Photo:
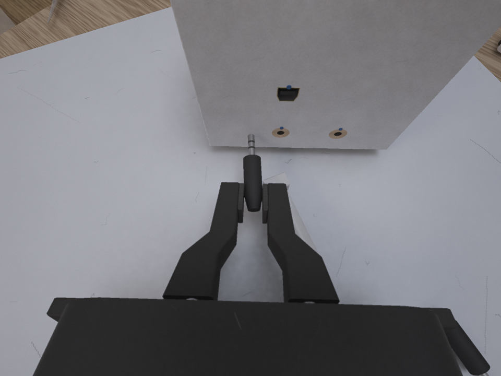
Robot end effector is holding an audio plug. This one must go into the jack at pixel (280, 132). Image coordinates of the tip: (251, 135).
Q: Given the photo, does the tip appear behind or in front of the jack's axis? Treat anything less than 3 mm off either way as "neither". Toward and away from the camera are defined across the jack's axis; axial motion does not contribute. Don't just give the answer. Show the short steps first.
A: Tip at (251, 135), jack at (280, 132)
Gap along the axis ≈ 2.4 mm
Pushed straight in, it lands at (251, 131)
Its miss has a component of 2.0 px toward the viewer
Scale that way ≈ 1.06 px/mm
Offset = 2.0 / 1.06 = 1.9 mm
Answer: neither

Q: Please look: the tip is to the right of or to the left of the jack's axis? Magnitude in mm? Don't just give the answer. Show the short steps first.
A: Tip at (251, 135), jack at (280, 132)
Gap along the axis ≈ 2.4 mm
Pushed straight in, it lands at (251, 131)
Its miss has a component of 29.5 px to the left
Scale that way ≈ 1.89 px/mm
Offset = 29.5 / 1.89 = 15.6 mm
Answer: Left, 15.6 mm

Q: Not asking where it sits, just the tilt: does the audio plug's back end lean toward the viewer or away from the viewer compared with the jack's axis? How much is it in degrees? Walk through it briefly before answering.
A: If it were straight, the audio plug would be seen about 57° from end-on
It's seen about 57° from end-on
Its back end leans 57 - 57 = 0°
Answer: 0°

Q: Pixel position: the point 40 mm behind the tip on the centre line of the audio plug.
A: (253, 208)

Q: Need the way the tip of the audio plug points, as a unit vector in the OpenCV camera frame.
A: [-0.03, -0.93, 0.37]

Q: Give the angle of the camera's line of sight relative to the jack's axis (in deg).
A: 57°

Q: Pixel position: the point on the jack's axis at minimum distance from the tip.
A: (280, 136)

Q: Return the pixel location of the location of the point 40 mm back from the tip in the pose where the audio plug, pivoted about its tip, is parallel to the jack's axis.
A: (248, 208)

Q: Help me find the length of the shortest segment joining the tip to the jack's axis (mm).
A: 15.7 mm
